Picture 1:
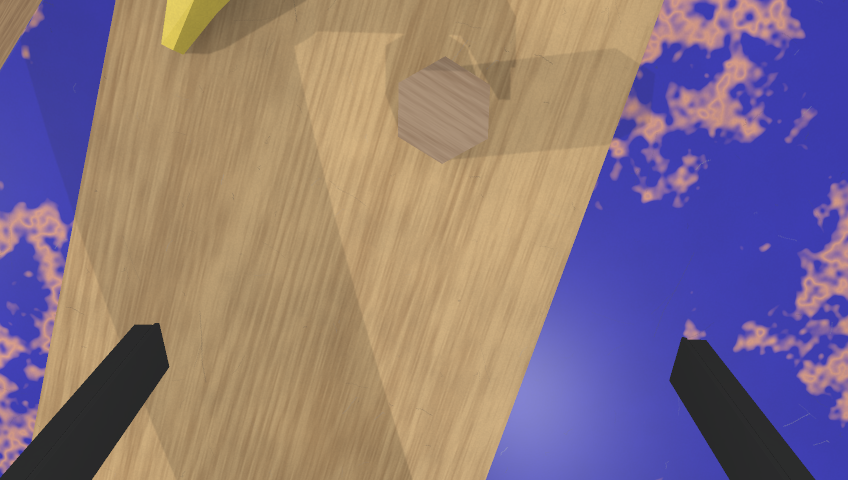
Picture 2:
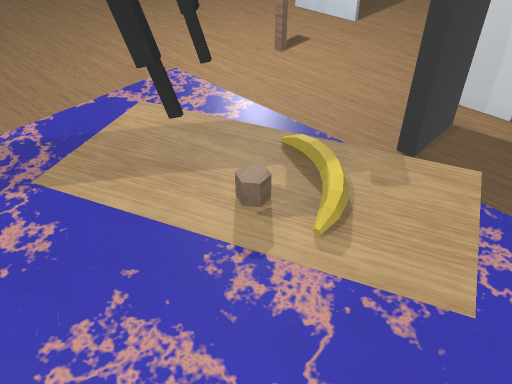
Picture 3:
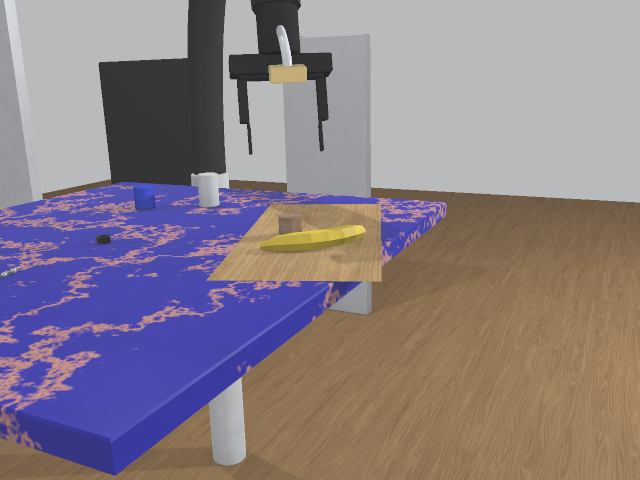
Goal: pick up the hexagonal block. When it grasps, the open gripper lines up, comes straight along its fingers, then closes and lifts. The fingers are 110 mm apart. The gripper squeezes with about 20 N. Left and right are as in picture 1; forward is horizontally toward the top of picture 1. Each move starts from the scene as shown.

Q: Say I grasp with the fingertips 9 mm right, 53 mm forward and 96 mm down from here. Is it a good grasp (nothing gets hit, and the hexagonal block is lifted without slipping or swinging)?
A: Yes.

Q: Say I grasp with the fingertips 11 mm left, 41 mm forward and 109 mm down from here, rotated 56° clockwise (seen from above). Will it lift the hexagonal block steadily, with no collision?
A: No

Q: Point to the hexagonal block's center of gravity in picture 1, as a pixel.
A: (442, 113)

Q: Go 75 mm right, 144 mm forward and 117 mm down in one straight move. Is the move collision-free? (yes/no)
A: no

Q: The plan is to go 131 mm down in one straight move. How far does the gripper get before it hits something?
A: About 122 mm

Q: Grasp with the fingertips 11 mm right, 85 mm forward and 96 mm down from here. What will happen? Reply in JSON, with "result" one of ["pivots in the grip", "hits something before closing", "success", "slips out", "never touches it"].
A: {"result": "never touches it"}

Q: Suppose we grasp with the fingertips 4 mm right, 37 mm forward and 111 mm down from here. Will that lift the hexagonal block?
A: No

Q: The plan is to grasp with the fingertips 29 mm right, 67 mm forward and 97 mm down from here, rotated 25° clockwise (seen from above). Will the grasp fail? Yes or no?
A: Yes
